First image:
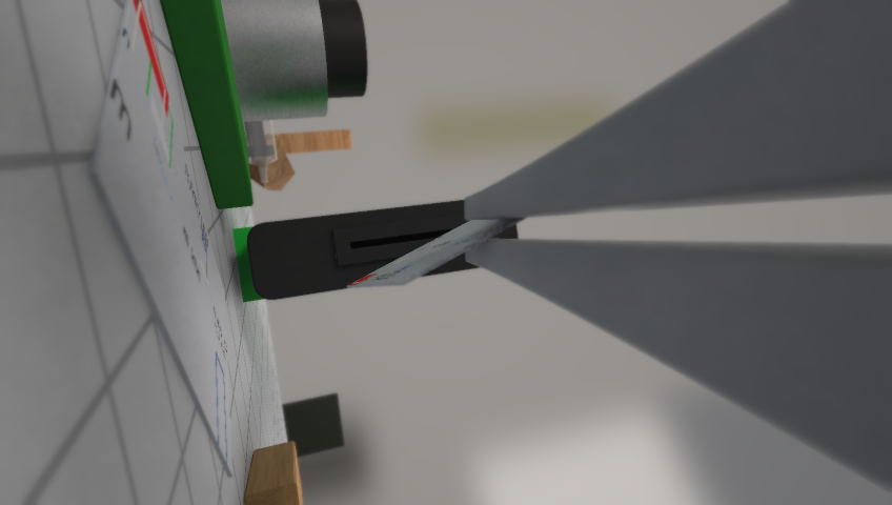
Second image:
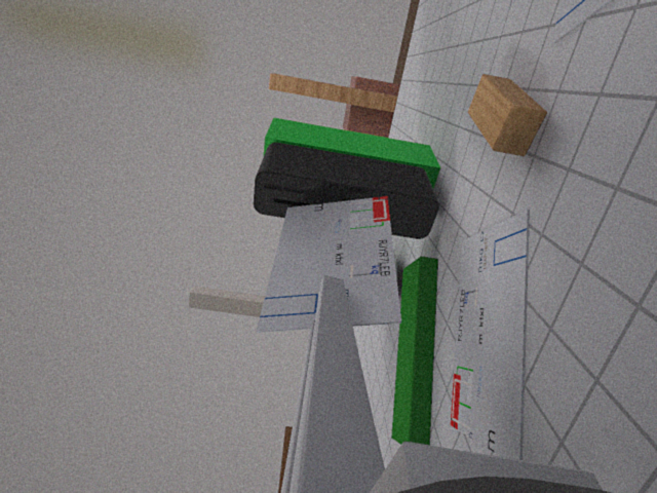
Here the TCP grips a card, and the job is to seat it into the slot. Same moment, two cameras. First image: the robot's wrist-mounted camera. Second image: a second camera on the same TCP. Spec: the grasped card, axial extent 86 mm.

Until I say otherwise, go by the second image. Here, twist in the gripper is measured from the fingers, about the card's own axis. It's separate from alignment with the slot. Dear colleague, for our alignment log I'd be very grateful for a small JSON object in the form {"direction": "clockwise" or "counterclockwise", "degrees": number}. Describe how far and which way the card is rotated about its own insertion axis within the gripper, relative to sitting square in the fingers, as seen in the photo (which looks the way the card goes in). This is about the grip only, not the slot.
{"direction": "counterclockwise", "degrees": 25}
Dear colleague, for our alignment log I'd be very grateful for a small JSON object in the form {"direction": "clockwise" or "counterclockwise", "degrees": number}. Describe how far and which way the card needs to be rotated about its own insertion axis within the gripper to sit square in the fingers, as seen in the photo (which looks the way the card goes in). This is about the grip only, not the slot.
{"direction": "clockwise", "degrees": 25}
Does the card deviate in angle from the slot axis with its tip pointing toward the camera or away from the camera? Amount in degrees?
toward, 3 degrees
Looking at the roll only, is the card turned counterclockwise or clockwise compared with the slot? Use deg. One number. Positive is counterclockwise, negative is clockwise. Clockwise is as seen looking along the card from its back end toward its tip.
19
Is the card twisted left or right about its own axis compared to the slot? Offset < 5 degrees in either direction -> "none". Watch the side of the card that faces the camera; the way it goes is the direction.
left
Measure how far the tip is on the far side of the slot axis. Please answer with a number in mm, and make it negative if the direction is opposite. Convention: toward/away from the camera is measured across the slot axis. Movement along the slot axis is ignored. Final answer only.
-4.6
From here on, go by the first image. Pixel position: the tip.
(412, 252)
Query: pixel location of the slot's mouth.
(424, 235)
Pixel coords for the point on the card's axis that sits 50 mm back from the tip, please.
(457, 239)
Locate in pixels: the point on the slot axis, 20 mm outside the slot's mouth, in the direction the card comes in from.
(440, 233)
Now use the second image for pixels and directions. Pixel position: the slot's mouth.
(324, 208)
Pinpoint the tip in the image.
(336, 202)
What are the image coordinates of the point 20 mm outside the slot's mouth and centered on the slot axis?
(323, 228)
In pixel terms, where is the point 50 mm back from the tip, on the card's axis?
(331, 263)
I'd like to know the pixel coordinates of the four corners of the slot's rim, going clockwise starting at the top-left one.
(273, 198), (374, 214), (373, 218), (273, 202)
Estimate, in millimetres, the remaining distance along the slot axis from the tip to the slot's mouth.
1.2 mm
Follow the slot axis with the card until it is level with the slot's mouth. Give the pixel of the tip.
(336, 201)
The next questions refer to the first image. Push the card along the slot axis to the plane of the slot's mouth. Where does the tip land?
(411, 252)
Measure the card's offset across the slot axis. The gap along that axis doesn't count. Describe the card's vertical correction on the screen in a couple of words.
Move it up
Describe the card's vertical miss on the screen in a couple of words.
Too far down
